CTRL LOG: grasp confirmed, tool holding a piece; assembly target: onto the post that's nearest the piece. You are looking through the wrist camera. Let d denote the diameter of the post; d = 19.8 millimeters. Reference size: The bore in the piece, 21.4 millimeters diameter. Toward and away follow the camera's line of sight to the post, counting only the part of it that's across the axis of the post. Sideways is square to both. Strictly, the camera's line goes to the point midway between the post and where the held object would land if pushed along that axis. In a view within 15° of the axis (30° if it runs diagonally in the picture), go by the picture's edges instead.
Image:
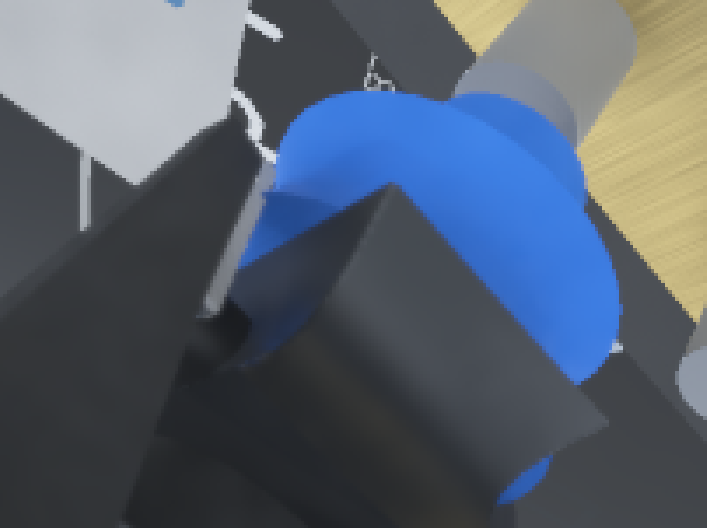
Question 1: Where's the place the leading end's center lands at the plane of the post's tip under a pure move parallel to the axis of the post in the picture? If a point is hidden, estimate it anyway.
(539, 120)
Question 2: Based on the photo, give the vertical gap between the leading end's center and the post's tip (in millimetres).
12.2
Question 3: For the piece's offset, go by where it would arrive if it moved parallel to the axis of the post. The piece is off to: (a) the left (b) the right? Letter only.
b
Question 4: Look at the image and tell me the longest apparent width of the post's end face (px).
137
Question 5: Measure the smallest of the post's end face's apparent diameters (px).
102
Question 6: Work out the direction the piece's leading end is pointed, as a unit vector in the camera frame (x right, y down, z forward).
[0.37, -0.55, 0.75]
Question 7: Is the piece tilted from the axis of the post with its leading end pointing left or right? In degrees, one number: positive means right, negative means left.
+0.7
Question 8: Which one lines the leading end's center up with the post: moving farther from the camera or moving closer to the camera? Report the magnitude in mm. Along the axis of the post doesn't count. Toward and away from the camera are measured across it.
3.2 mm farther
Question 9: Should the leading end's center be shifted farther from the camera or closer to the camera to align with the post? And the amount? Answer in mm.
3.2 mm farther
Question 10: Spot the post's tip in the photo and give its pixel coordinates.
(513, 121)
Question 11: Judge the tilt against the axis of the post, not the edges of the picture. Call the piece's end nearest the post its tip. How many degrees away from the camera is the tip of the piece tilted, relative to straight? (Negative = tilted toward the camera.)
-2.3°
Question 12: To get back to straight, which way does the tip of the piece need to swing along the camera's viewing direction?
Away from the camera
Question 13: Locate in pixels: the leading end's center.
(504, 168)
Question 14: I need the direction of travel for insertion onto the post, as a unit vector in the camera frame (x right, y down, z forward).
[0.34, -0.53, 0.77]
